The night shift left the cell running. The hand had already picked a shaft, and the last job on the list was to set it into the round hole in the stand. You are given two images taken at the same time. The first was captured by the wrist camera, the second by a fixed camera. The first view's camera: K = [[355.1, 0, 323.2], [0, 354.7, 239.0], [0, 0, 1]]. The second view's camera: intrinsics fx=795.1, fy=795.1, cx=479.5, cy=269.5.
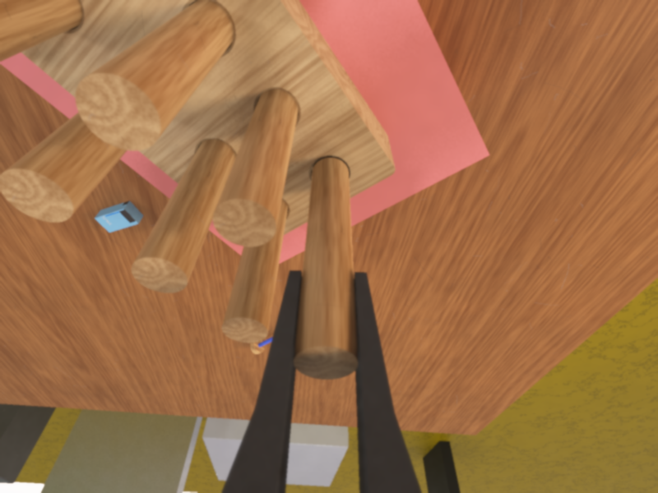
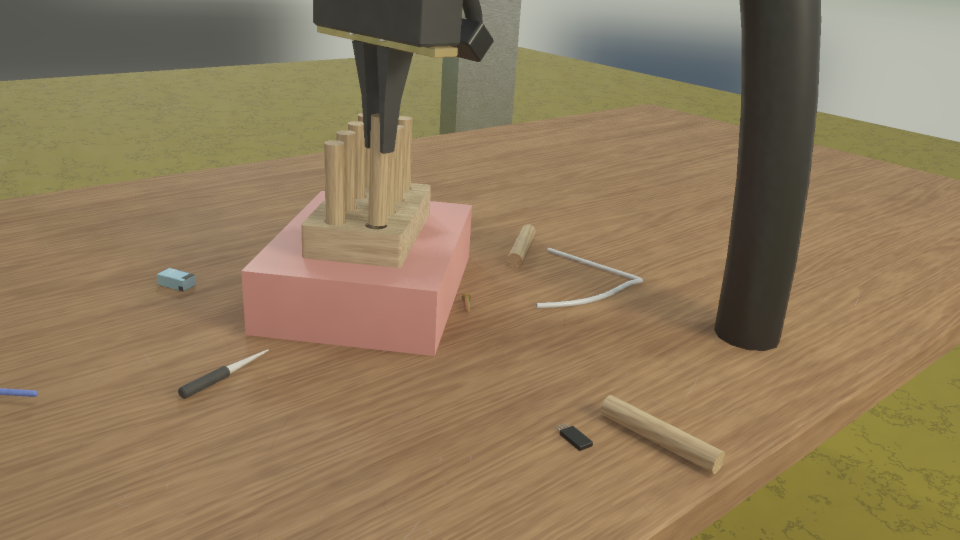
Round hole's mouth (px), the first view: x=329, y=173
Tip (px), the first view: x=330, y=174
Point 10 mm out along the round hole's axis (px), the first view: x=329, y=187
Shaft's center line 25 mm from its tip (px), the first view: x=329, y=209
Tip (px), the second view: x=377, y=223
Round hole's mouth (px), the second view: x=376, y=225
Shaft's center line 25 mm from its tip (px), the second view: x=378, y=192
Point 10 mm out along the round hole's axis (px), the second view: x=376, y=213
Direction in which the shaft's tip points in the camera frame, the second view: [-0.08, 0.92, 0.38]
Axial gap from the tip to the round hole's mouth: 2 mm
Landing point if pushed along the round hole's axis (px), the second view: x=377, y=225
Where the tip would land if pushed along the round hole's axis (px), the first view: x=330, y=171

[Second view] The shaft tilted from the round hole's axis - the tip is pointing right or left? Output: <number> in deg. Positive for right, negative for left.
-1

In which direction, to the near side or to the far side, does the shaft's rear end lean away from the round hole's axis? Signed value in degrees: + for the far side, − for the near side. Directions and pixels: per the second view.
1

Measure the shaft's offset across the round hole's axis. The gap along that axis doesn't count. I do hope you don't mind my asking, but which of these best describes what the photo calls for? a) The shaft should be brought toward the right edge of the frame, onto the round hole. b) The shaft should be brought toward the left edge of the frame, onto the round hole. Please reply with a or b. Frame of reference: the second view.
b

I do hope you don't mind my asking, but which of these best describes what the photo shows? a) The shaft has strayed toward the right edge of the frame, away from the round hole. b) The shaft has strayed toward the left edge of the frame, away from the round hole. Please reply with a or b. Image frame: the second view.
a

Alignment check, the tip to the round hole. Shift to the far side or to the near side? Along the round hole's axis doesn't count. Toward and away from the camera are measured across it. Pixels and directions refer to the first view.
Far side

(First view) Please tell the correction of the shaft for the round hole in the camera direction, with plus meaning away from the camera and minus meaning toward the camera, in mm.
+1 mm
